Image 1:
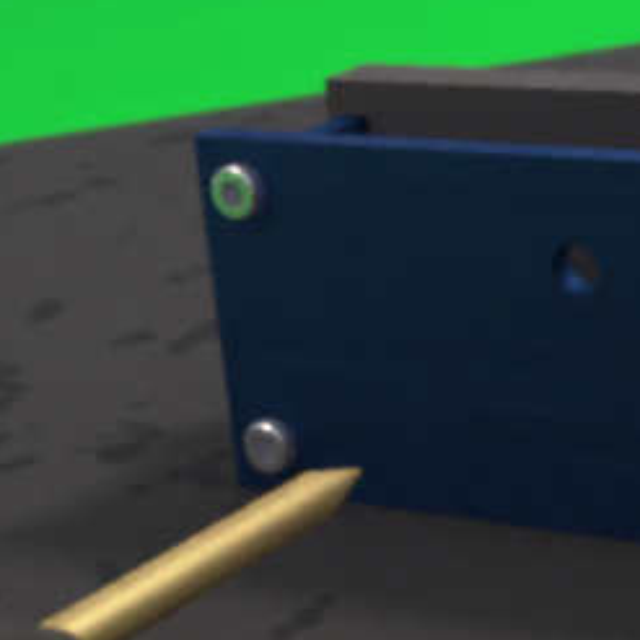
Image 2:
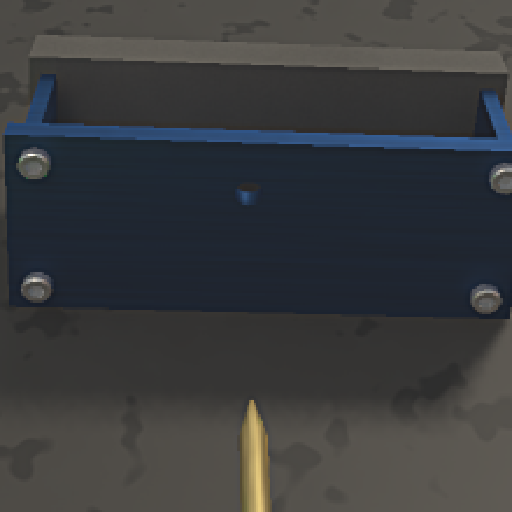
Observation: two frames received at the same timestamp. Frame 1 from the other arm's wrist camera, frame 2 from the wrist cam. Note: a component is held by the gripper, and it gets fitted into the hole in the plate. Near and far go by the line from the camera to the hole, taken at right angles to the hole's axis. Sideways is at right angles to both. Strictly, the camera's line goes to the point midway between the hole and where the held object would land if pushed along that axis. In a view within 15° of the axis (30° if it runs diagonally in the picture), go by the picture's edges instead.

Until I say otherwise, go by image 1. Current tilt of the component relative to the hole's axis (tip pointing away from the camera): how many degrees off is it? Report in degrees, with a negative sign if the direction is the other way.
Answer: 3
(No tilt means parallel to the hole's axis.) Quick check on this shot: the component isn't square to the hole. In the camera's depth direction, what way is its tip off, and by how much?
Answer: Away from the camera, 3°
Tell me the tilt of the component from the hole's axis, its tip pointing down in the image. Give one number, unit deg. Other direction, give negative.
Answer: 2
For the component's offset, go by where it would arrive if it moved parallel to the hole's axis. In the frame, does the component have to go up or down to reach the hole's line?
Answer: It has to go up in the frame.
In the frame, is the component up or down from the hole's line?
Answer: It's down from the line in the frame.
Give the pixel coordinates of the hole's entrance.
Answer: (574, 269)
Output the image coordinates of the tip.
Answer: (357, 471)
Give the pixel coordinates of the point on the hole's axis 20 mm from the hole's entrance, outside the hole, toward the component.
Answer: (465, 336)
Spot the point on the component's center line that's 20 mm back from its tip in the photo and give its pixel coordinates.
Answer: (210, 558)
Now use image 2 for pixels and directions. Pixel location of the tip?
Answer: (251, 401)
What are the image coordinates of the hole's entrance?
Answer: (248, 193)
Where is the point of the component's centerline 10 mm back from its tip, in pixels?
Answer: (253, 461)
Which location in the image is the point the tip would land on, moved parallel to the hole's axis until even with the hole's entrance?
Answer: (251, 217)
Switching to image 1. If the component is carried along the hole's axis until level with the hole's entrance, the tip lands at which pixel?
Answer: (585, 322)
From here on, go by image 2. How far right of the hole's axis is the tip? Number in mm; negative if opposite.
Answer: 0.4
